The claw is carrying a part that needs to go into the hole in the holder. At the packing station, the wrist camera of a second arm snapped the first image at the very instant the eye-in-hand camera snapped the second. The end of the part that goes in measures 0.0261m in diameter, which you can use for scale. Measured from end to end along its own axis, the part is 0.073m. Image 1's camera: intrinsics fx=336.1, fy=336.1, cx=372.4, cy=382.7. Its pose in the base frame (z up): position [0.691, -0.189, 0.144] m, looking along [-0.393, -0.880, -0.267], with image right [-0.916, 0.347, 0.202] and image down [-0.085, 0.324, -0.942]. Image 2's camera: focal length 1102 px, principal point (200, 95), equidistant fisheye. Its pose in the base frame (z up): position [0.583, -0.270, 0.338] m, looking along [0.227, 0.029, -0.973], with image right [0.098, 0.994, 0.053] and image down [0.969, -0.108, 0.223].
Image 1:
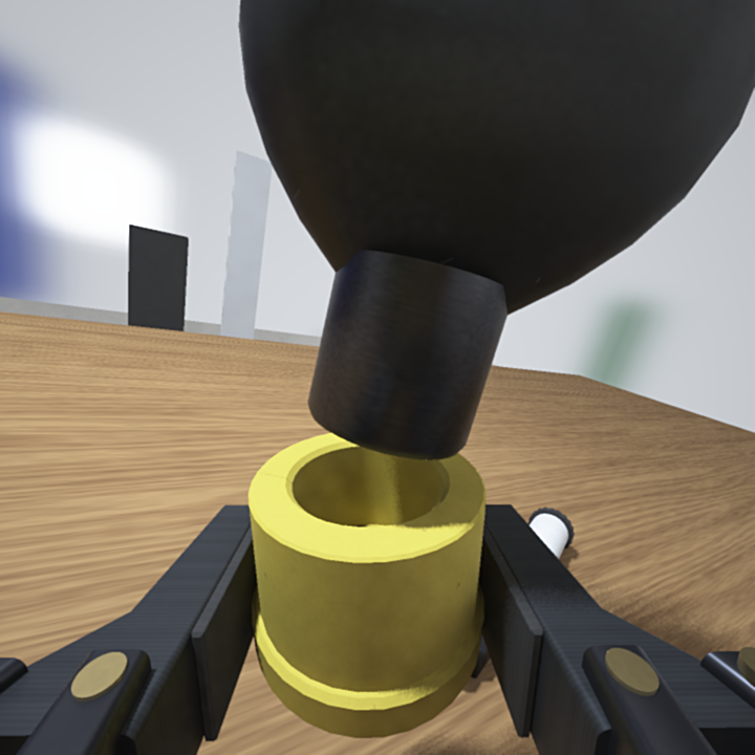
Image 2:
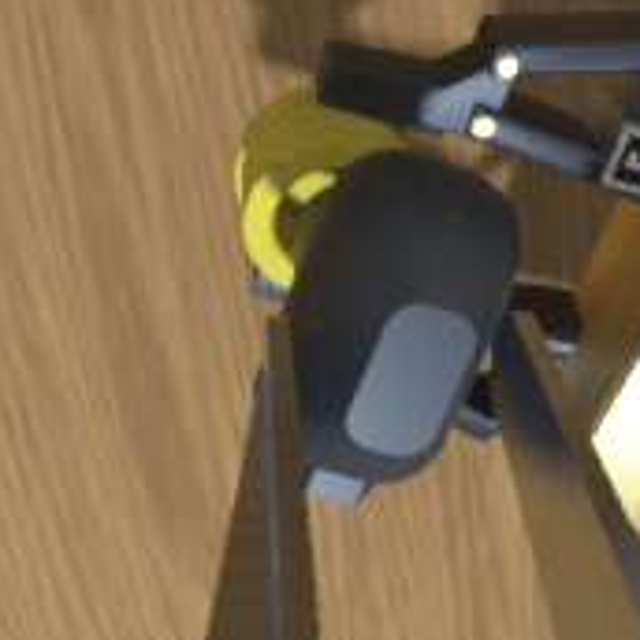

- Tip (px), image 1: (385, 423)
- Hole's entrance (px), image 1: (368, 473)
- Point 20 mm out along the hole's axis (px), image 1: (367, 362)
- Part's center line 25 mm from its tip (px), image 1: (426, 269)
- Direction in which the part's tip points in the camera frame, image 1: [-0.24, 0.95, 0.20]
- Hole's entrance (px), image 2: (333, 224)
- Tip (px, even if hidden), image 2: (350, 238)
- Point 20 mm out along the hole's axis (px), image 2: (342, 273)
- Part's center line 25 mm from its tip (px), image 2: (366, 277)
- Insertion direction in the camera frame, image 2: [0.01, -0.41, 0.91]
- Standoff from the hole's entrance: 10 mm
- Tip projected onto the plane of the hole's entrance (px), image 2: (345, 214)
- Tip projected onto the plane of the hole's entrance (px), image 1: (384, 478)
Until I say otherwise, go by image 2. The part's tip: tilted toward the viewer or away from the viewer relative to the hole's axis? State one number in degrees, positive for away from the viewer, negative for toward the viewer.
+14
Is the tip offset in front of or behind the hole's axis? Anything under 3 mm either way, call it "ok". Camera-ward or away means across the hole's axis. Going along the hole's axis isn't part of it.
ok
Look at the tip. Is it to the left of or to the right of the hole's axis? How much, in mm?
3 mm right
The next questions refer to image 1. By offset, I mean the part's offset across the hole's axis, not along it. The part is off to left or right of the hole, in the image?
Right
